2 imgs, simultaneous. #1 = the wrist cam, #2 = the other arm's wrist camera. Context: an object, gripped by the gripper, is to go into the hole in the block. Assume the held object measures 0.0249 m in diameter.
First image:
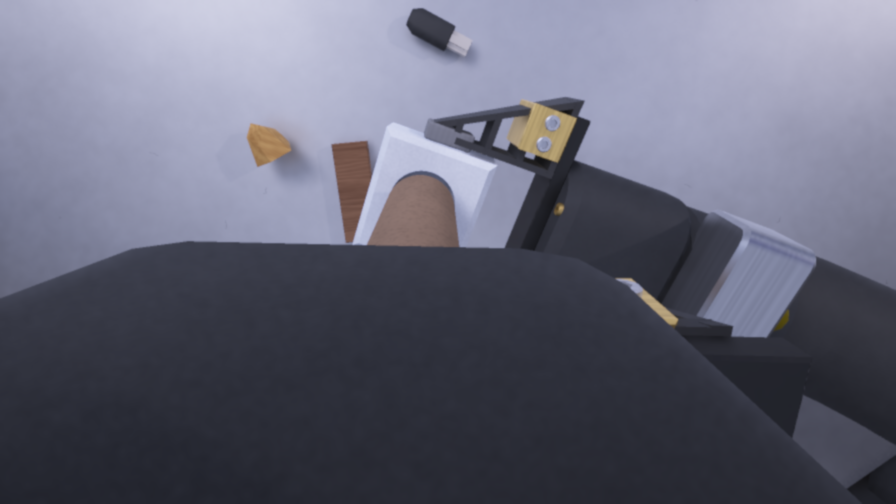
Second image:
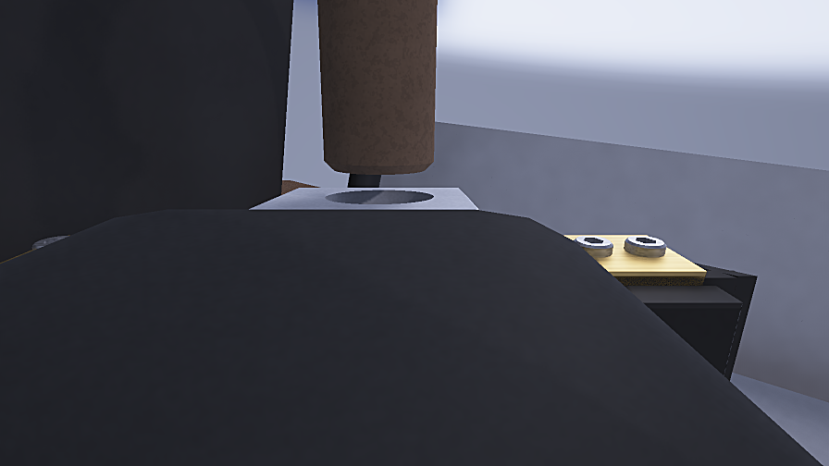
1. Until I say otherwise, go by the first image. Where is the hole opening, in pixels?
(422, 203)
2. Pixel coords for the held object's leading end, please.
(420, 207)
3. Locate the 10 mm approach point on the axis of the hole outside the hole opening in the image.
(420, 210)
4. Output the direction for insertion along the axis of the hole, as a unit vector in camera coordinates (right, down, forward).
[0.02, -0.34, 0.94]
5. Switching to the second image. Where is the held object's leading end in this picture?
(379, 169)
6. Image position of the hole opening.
(379, 196)
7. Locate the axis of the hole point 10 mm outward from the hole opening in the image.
(379, 152)
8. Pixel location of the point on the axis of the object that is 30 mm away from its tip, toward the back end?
(378, 27)
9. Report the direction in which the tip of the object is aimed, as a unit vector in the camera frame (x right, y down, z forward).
[-0.01, 0.97, 0.25]
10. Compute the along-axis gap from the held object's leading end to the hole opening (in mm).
6.2 mm
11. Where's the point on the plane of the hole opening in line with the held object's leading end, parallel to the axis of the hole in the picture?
(380, 196)
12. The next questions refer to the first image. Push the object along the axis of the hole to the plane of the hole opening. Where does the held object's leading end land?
(421, 203)
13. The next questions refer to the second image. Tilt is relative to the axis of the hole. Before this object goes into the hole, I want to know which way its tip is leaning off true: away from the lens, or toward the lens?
Away from the lens
